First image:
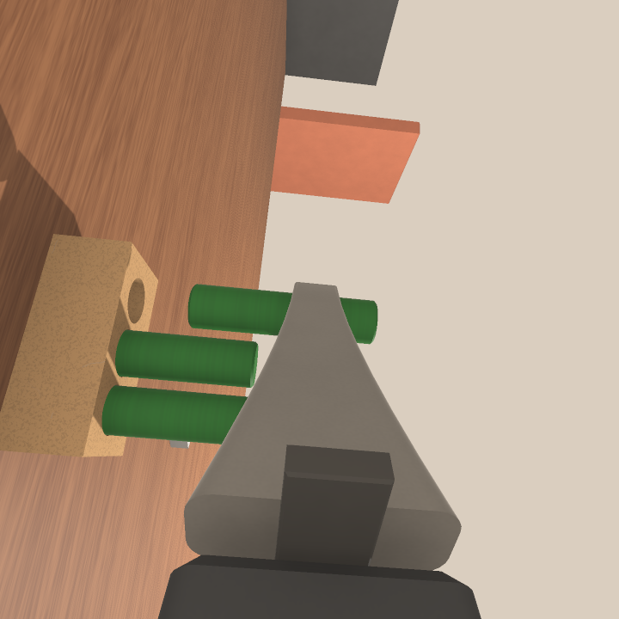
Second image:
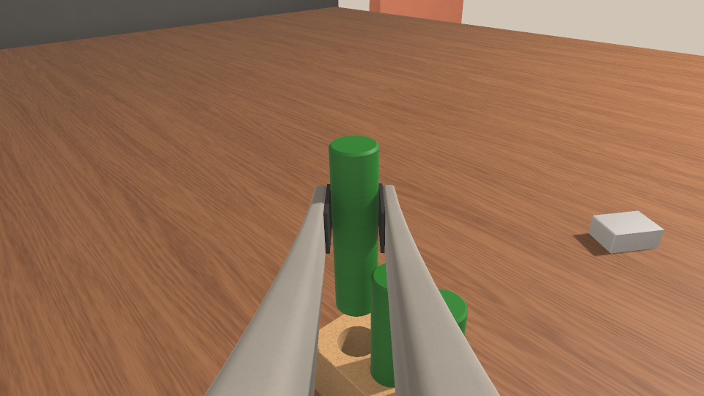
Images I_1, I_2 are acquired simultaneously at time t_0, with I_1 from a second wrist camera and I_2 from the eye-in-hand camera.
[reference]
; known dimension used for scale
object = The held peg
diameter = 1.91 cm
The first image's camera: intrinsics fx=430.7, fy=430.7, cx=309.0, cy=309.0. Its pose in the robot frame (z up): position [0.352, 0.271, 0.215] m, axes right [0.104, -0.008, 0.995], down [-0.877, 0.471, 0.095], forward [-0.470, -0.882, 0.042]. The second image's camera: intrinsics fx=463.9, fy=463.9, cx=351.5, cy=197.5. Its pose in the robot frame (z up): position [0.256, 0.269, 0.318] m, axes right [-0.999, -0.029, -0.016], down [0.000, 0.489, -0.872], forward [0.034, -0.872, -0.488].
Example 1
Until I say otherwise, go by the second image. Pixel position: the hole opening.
(357, 341)
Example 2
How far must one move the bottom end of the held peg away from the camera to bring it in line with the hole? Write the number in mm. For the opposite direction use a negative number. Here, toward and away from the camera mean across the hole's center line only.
0.0
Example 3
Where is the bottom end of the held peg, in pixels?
(356, 303)
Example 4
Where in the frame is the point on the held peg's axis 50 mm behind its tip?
(355, 209)
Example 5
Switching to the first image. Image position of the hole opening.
(136, 300)
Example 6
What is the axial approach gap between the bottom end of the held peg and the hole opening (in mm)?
23.8 mm
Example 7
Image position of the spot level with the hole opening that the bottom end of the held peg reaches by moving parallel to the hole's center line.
(136, 300)
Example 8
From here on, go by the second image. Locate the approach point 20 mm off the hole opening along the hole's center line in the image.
(357, 309)
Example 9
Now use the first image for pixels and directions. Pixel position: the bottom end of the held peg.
(192, 305)
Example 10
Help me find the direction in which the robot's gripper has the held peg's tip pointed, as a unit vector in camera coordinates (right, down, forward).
[-0.99, -0.09, -0.04]
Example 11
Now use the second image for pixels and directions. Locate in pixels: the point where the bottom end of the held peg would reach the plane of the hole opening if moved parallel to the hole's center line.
(357, 340)
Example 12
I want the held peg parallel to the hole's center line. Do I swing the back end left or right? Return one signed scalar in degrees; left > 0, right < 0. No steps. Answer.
0
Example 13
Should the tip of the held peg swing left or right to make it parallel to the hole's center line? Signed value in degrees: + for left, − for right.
0
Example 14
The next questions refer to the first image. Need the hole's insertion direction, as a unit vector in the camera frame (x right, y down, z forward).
[-0.99, -0.10, -0.04]
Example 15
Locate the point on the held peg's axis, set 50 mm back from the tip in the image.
(308, 316)
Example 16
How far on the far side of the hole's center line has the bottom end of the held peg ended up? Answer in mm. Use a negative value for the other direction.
0.0
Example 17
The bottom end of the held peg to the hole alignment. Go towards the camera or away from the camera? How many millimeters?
0.0 mm
